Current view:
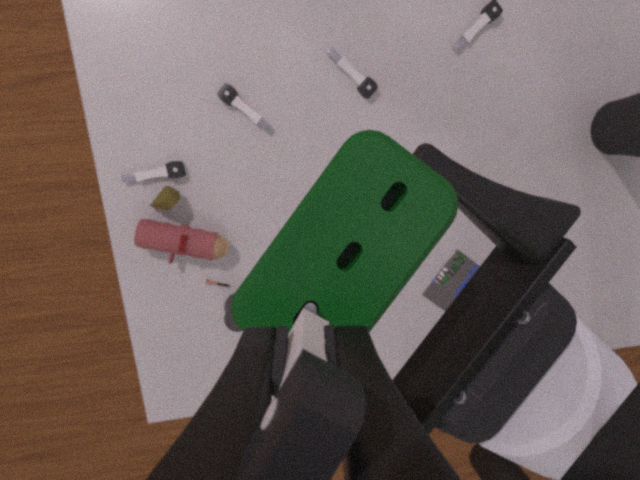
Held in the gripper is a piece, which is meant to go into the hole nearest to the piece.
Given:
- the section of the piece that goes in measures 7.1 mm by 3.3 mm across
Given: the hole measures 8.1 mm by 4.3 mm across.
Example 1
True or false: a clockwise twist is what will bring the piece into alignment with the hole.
True

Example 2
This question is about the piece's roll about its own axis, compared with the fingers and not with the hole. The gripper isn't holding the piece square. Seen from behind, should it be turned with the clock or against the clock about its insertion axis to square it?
It should be turned against the clock.
